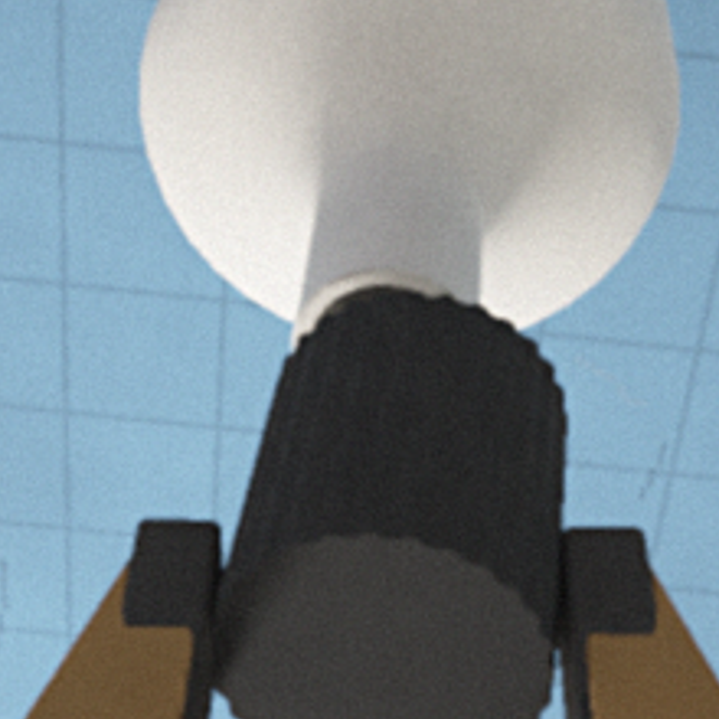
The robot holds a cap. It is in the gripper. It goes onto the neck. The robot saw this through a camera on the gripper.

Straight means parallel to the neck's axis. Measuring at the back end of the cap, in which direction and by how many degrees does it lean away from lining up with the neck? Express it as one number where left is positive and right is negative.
+3°

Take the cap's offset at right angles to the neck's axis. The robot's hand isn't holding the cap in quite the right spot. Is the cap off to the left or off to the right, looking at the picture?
It's off to the right.
